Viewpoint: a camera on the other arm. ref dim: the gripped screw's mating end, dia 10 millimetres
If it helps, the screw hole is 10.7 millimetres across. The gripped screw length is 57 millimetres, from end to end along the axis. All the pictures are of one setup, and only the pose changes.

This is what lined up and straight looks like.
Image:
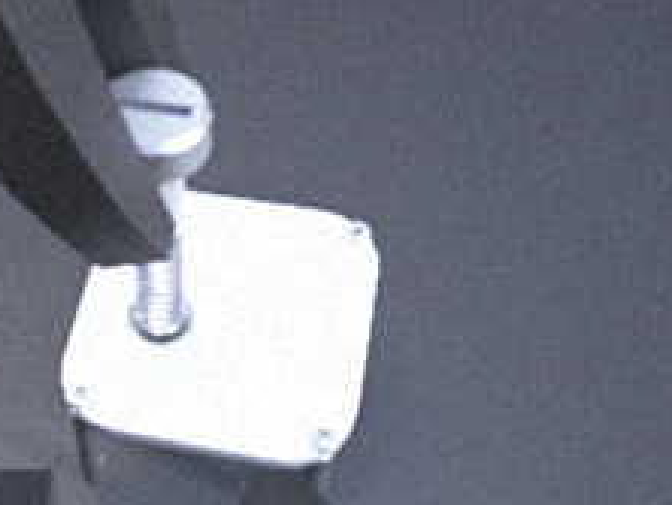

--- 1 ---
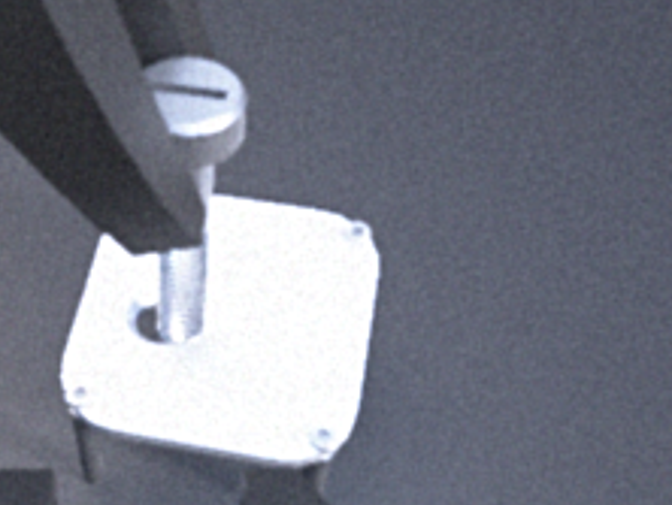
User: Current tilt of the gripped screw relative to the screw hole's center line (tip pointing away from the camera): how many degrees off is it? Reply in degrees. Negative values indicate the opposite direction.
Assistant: -6

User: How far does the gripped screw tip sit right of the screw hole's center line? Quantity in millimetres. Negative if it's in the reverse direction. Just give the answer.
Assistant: 4
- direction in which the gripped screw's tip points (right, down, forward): [0.01, 0.57, 0.82]
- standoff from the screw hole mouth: 2 mm

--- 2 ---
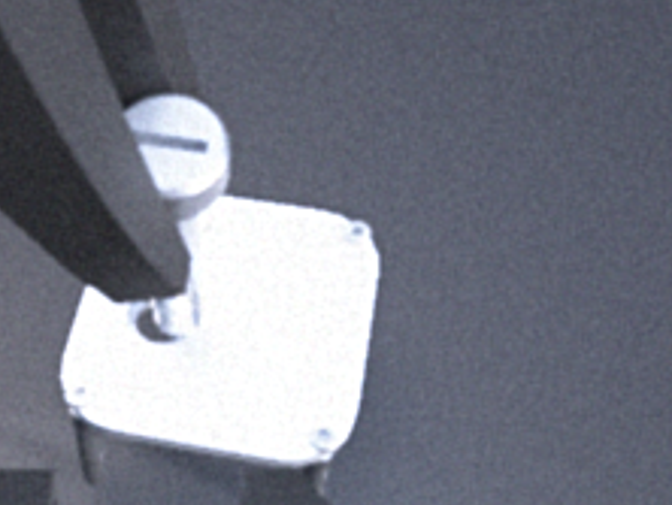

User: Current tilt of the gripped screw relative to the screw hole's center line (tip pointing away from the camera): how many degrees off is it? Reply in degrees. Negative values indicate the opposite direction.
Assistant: 8

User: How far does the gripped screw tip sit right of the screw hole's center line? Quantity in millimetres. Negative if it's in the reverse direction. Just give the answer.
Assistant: 4
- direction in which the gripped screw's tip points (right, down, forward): [0.06, 0.36, 0.93]
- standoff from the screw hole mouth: 3 mm
